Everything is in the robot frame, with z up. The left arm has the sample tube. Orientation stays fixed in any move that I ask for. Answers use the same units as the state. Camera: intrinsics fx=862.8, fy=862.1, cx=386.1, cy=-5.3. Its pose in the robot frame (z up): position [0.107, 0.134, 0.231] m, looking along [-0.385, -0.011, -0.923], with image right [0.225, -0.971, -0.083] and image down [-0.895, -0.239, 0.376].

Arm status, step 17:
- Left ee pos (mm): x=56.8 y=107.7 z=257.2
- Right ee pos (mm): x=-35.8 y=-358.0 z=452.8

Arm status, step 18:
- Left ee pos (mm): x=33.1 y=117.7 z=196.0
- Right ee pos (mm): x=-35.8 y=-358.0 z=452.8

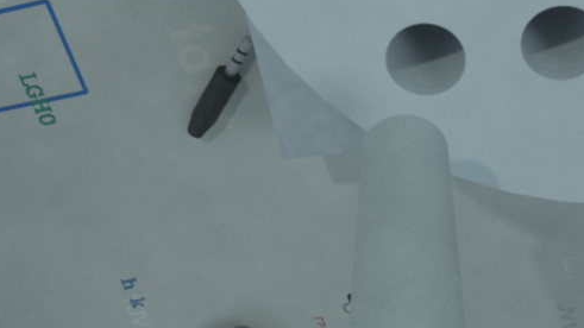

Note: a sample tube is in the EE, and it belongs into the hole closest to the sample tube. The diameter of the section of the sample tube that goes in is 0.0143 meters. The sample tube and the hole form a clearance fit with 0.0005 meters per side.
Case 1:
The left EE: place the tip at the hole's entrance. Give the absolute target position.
x=37.6 y=116.4 z=170.8
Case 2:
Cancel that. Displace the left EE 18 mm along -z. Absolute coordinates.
x=33.1 y=117.7 z=178.0
